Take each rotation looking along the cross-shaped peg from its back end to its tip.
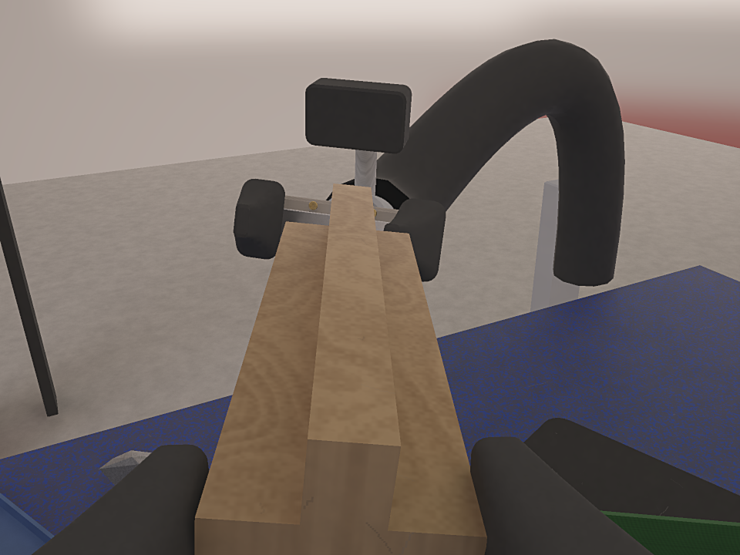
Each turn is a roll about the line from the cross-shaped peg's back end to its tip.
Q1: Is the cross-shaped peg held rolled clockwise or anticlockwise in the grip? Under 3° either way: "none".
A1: Clockwise
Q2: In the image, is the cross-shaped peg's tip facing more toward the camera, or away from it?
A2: Away
